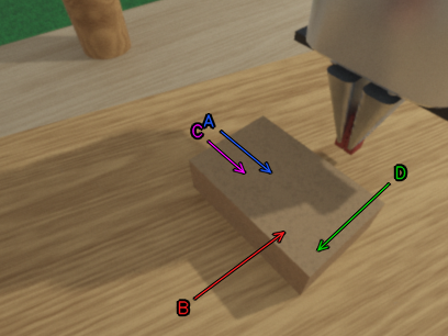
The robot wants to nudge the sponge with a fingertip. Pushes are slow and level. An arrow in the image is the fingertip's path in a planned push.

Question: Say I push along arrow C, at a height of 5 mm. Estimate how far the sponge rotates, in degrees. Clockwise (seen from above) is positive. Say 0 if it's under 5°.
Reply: 0
